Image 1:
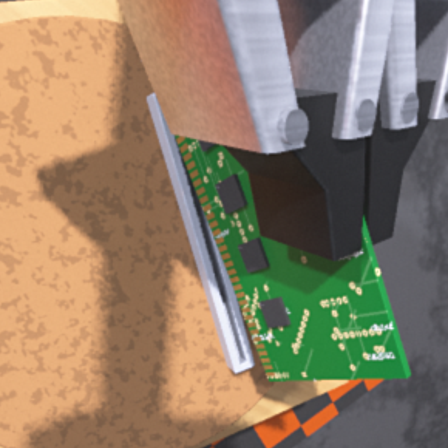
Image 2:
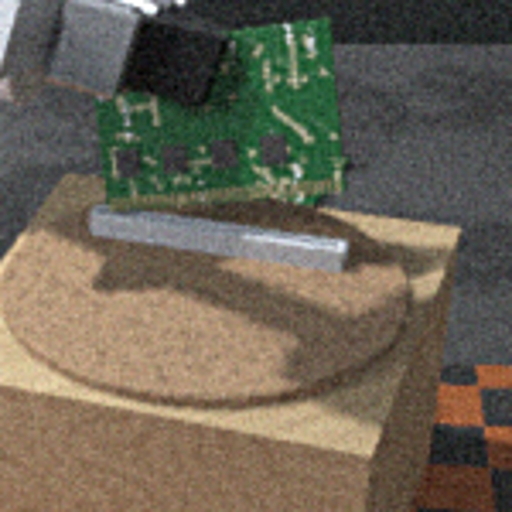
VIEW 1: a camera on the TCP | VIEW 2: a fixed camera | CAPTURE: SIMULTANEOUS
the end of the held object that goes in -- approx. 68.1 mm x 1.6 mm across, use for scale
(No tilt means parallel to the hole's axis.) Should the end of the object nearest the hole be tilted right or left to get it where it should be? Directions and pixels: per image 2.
left
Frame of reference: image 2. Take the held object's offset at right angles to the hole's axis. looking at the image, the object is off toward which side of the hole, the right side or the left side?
the right side
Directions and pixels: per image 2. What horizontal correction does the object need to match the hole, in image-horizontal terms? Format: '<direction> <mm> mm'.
left 1.5 mm
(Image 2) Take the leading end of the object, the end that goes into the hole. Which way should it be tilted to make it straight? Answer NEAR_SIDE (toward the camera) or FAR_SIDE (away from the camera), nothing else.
FAR_SIDE
